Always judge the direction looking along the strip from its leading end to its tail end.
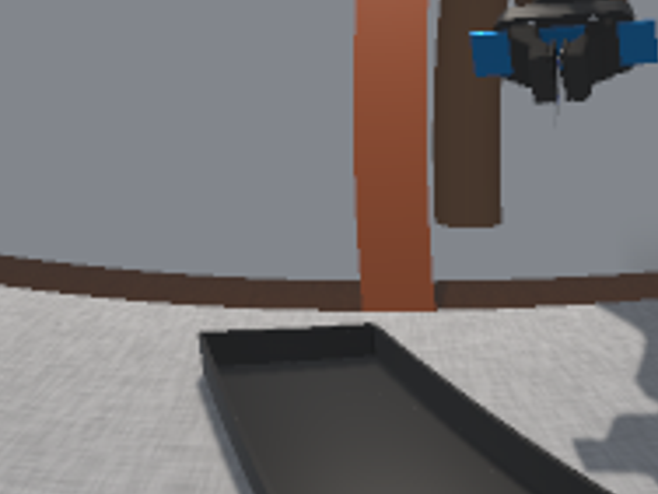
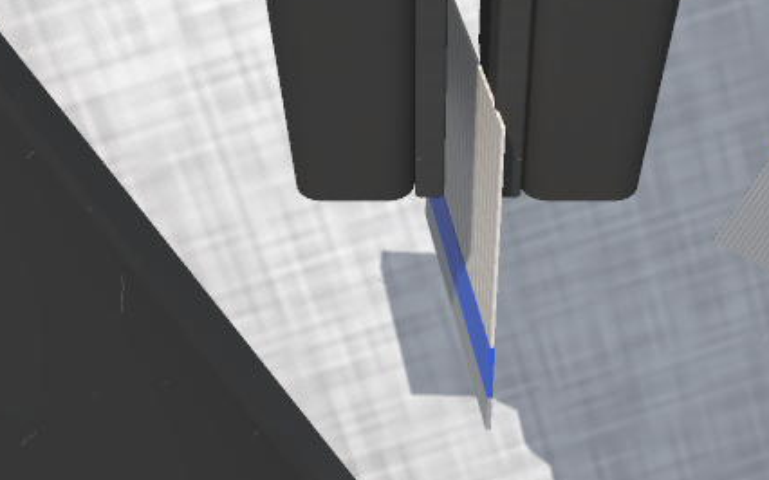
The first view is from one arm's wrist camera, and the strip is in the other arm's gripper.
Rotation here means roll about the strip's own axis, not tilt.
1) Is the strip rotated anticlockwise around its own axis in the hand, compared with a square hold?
No
